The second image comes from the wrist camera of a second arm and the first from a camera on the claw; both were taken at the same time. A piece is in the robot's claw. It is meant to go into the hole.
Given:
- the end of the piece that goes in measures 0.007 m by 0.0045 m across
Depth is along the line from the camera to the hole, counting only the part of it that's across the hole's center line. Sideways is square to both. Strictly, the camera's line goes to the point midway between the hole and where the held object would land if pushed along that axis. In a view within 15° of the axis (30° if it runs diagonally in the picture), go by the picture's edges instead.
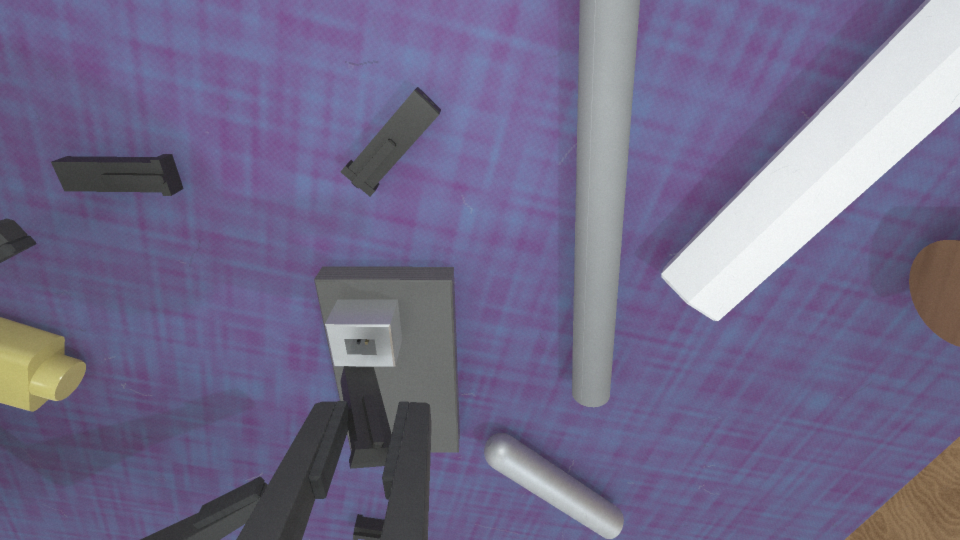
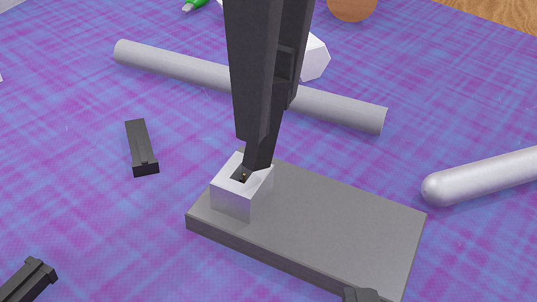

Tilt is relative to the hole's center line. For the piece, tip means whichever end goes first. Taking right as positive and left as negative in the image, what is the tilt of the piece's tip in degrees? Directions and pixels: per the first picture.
-20°
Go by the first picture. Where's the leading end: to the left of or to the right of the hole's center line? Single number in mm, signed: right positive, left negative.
1.3
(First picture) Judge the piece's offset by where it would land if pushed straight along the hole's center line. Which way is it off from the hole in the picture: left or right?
Right
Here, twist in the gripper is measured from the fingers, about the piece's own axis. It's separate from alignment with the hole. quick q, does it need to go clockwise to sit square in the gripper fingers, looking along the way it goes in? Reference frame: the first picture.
no
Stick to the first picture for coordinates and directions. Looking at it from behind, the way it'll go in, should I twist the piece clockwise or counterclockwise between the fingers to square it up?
counterclockwise
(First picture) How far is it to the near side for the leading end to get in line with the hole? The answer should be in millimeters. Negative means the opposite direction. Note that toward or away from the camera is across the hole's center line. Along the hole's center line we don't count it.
4.0
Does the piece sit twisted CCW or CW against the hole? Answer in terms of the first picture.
It sits twisted 19° CW.
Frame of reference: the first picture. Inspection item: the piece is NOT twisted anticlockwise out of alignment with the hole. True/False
True
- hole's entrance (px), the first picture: [360, 347]
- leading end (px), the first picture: [356, 373]
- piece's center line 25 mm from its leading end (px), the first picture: [374, 456]
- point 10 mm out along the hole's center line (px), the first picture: [349, 375]
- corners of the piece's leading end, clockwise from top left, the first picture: [343, 365], [373, 366], [369, 380], [340, 380]
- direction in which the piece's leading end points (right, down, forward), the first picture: [-0.36, -0.47, 0.81]
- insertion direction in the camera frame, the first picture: [0.01, -0.50, 0.87]
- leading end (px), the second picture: [255, 166]
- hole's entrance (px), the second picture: [242, 172]
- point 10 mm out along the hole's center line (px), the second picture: [243, 146]
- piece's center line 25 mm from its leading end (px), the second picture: [275, 80]
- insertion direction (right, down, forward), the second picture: [-0.05, 0.74, 0.67]
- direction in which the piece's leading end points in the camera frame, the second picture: [-0.21, 0.90, 0.38]
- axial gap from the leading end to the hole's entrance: 4.6 mm
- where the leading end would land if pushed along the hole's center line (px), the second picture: [255, 178]
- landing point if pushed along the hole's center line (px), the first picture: [361, 360]
